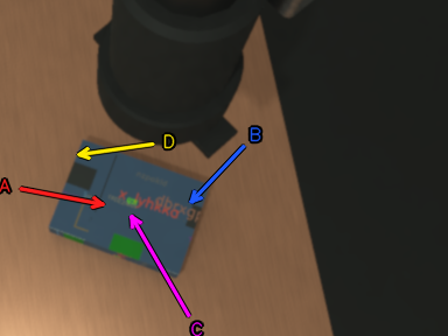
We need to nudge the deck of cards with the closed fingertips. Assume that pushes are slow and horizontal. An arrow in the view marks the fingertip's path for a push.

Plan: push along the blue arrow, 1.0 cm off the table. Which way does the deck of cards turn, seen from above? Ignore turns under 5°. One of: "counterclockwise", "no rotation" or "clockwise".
clockwise
